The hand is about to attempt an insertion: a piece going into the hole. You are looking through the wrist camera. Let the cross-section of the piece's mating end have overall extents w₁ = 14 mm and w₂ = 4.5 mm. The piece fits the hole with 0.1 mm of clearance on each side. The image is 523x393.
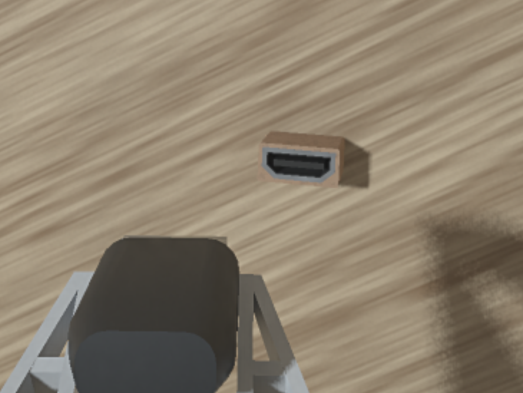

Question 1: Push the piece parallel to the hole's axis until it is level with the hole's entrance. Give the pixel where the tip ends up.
(268,138)
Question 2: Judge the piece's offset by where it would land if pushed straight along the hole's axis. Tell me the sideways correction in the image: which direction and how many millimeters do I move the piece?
Right, 6.6 mm
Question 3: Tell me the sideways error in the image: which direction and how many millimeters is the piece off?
Left, 6.6 mm
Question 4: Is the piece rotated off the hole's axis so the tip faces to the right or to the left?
left
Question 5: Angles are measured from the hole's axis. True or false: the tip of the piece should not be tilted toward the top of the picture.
True
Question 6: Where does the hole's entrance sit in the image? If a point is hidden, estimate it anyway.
(298,165)
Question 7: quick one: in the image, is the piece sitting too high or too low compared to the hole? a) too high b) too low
a
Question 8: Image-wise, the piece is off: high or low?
High
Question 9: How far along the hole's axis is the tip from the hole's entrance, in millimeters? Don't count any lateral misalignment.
Unclear from nearly end-on: probably 72 to 94 mm. A side view would settle it.
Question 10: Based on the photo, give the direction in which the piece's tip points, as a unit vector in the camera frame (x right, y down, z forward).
[0.02, -0.02, 1.00]
